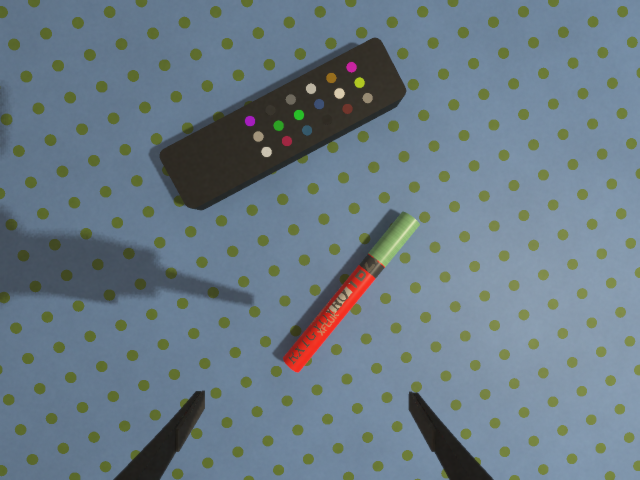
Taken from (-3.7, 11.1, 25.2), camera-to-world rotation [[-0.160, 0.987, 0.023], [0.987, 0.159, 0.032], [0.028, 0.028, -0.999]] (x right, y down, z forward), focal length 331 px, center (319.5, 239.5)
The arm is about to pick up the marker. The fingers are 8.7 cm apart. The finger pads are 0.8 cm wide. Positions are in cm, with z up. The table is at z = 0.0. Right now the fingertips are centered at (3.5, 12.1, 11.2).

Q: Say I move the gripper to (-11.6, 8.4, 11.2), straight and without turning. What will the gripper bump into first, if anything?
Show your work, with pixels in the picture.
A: Path of the gripper's tip: (307, 399) to (276, 31)
Height above the table: 11.2 cm to 11.2 cm
Nothing is in the way.
Answer: Nothing

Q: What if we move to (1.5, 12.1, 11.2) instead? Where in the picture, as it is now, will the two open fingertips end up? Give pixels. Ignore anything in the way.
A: (211, 353) and (414, 355)

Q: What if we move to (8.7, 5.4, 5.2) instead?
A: (112, 416) and (257, 417)
